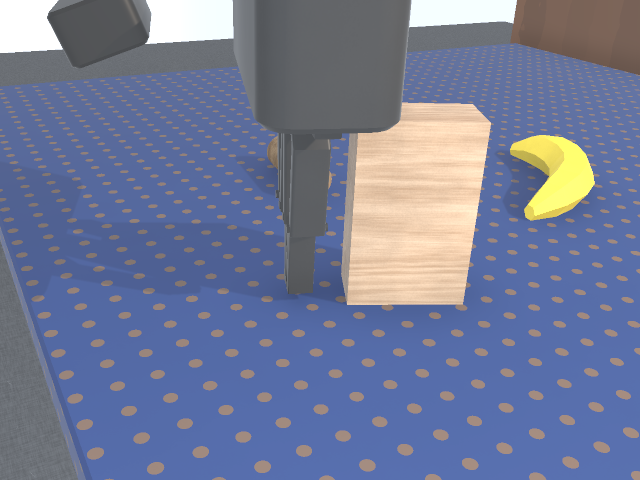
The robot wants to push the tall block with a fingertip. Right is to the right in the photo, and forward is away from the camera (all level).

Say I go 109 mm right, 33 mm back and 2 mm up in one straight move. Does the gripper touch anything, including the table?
Yes
